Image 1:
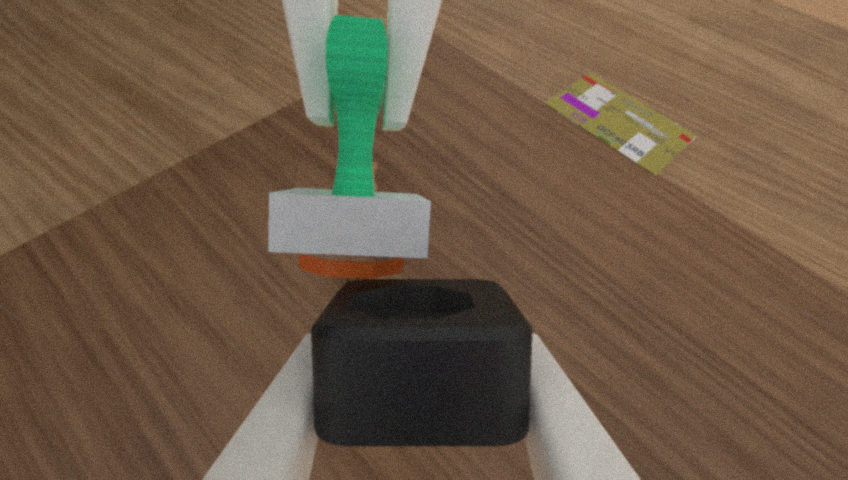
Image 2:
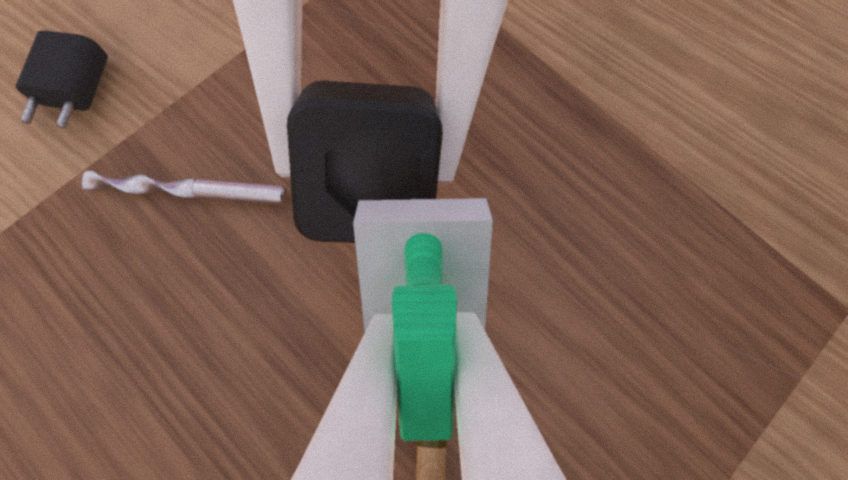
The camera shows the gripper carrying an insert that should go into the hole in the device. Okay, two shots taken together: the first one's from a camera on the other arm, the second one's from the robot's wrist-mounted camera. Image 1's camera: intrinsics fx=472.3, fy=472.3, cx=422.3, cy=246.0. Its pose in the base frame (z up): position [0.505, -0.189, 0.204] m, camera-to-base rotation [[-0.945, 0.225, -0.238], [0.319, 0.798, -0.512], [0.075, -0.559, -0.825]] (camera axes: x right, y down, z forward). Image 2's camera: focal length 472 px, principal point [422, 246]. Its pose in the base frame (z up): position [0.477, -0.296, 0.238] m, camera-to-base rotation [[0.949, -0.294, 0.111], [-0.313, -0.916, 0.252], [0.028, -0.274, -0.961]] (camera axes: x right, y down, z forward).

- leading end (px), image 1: [352, 267]
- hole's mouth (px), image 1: [411, 300]
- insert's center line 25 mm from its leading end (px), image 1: [355, 176]
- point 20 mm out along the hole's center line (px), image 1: [411, 214]
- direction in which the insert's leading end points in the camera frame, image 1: [-0.06, 0.99, 0.15]
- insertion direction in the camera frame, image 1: [0.00, 0.99, 0.15]
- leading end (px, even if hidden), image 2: [423, 245]
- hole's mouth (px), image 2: [373, 176]
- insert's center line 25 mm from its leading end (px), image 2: [424, 292]
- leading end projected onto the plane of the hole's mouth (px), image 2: [422, 240]
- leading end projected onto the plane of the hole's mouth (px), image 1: [352, 279]
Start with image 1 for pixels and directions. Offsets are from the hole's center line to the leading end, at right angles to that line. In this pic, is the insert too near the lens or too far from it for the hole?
Too far
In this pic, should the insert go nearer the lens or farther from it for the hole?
Nearer
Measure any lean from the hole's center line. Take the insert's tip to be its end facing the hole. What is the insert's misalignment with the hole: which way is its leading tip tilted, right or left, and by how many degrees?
Left, 3 degrees
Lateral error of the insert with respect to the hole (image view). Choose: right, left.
Left
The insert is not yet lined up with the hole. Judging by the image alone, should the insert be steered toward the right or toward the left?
Toward the right
